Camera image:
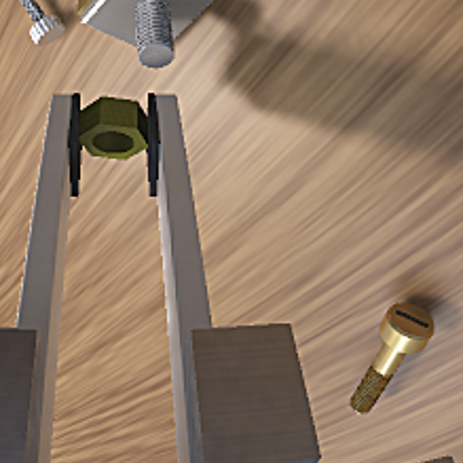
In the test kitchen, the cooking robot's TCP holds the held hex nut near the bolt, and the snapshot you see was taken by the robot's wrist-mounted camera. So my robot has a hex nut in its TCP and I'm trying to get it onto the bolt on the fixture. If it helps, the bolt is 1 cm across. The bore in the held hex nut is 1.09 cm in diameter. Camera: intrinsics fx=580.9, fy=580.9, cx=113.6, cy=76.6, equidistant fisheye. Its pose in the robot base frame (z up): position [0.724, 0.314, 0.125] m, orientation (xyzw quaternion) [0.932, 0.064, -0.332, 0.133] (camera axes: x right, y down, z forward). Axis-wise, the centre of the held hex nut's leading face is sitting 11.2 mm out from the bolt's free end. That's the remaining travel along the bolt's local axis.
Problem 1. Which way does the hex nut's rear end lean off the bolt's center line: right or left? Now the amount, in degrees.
4 degrees left
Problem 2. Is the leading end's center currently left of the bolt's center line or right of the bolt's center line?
Left
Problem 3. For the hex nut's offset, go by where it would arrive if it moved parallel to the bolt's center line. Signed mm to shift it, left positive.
-12 mm
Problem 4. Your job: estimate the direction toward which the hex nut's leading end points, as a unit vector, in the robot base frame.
[-0.49, 0.58, -0.65]
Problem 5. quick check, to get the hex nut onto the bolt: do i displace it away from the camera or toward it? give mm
toward the camera, 9 mm
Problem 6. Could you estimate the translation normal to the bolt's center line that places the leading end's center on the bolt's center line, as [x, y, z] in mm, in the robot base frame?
[11.7, 9.0, -2.7]
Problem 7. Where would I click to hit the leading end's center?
(114, 115)
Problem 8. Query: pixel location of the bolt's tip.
(156, 56)
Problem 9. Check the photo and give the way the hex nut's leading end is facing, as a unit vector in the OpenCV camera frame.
[0.05, -0.79, 0.61]
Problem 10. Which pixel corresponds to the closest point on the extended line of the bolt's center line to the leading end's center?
(159, 89)
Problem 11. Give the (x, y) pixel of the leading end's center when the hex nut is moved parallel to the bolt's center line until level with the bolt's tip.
(114, 82)
